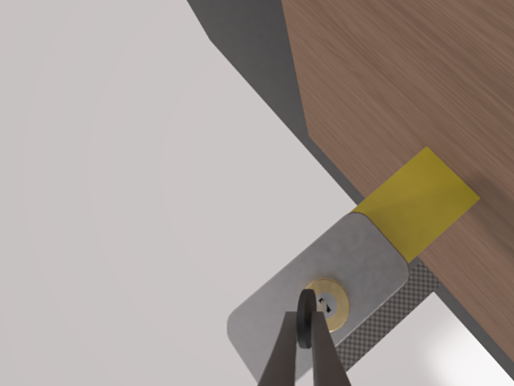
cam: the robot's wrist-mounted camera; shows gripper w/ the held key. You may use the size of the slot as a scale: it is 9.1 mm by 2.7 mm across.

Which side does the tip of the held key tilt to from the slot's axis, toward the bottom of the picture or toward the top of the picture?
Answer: down

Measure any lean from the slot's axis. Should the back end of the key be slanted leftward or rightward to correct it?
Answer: It should be slanted rightward.

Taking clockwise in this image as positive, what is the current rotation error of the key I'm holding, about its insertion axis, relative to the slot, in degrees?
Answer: +40°

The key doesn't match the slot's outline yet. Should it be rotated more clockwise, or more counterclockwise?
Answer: It should be rotated more counterclockwise.
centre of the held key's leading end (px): (324, 306)
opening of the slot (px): (324, 305)
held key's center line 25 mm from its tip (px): (314, 313)
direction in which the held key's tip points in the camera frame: [0.27, 0.30, 0.92]

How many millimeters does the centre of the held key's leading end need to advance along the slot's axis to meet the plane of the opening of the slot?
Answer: Hard to tell when looking along the axis: about 0 to 15 mm. A side view would help.
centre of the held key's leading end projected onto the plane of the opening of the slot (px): (324, 305)
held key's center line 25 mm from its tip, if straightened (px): (323, 316)
